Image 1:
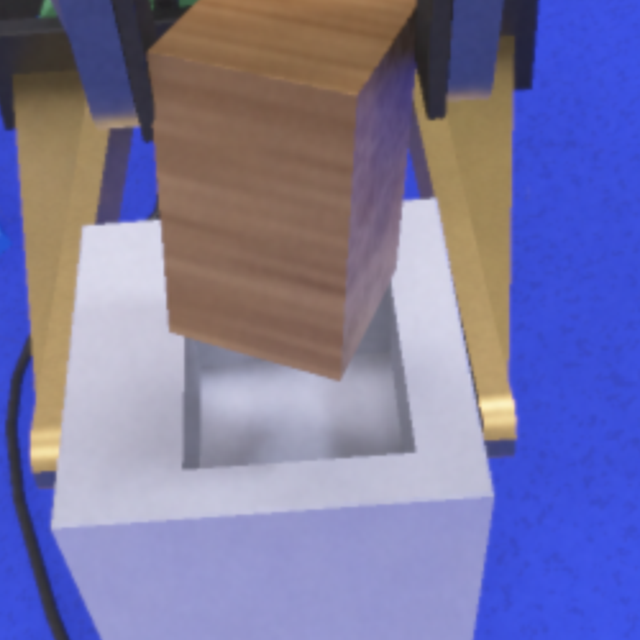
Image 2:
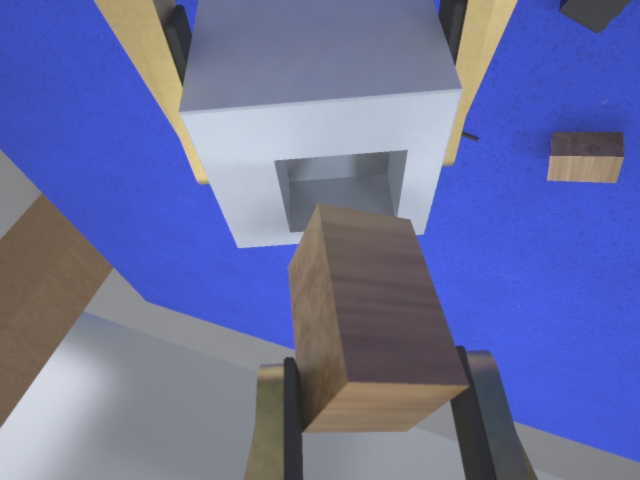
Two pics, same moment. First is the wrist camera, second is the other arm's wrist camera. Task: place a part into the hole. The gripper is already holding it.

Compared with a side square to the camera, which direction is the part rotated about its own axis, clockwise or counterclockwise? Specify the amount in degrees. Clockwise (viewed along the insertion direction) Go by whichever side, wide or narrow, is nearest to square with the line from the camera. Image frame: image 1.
clockwise, 21 degrees
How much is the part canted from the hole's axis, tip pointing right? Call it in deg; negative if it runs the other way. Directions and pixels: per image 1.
-5
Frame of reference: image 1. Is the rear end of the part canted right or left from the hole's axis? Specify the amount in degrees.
right, 5 degrees
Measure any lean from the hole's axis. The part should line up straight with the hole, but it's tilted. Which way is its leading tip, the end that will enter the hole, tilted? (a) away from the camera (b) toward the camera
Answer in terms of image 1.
b
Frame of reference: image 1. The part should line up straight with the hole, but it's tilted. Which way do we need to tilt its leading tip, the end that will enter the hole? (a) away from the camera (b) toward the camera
a
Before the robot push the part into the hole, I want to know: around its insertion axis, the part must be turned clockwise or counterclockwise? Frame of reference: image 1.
Counterclockwise
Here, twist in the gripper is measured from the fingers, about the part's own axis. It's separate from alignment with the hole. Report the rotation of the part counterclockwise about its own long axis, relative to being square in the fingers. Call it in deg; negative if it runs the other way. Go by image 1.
-24
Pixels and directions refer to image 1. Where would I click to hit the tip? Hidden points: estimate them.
[286, 300]
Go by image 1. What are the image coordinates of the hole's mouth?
[293, 366]
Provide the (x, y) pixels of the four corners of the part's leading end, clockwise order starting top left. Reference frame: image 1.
[241, 229], [396, 269], [340, 382], [168, 333]
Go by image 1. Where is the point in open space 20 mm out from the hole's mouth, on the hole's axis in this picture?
[281, 250]
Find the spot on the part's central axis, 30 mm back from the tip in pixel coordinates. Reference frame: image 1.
[290, 51]
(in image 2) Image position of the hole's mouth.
[341, 196]
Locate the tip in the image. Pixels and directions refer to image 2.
[346, 244]
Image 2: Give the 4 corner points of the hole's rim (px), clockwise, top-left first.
[273, 160], [408, 149], [396, 224], [289, 232]
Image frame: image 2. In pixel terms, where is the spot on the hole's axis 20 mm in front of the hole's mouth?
[349, 280]
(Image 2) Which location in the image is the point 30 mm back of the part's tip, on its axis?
[377, 391]
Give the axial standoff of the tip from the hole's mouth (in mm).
12.0 mm
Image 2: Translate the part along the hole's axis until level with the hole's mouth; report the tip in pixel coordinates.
[341, 196]
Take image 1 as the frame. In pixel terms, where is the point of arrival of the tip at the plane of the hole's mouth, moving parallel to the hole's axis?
[293, 366]
